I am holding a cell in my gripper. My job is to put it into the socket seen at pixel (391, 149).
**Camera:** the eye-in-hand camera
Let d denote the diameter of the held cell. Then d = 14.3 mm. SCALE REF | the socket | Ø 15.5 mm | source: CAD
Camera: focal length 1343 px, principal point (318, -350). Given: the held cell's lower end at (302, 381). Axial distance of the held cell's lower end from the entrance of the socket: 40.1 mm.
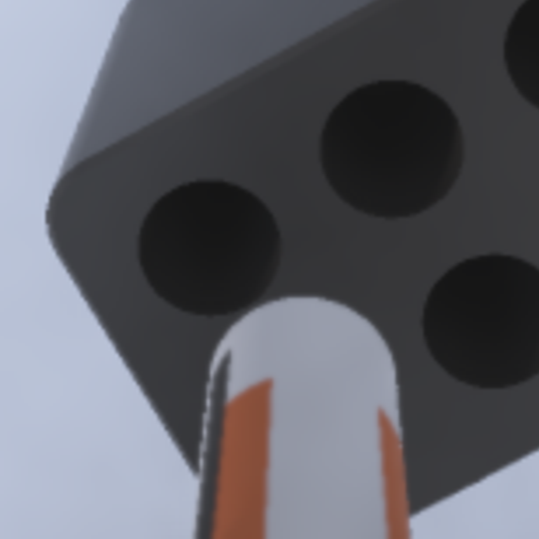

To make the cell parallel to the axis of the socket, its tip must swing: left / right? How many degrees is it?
0°
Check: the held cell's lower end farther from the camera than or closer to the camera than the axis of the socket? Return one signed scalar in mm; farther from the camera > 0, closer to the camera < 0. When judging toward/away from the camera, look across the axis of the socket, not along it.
-1.7
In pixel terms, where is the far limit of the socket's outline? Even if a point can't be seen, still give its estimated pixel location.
(395, 218)
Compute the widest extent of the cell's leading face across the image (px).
186 px
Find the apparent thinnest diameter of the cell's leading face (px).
172 px
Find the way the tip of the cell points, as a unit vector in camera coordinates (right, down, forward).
[-0.01, -0.11, 0.99]
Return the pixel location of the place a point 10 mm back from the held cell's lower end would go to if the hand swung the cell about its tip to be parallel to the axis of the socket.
(301, 474)
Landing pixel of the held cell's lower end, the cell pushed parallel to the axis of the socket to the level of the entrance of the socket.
(306, 138)
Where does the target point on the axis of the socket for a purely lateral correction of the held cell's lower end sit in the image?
(420, 396)
